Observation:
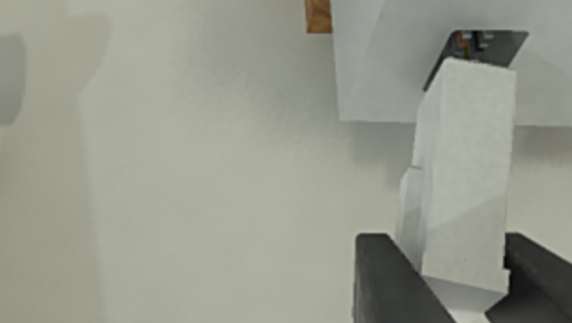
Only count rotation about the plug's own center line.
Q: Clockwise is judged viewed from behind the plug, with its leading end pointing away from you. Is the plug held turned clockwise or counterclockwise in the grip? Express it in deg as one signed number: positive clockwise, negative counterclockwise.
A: -6

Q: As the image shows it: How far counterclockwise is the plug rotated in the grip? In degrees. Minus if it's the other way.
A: 6
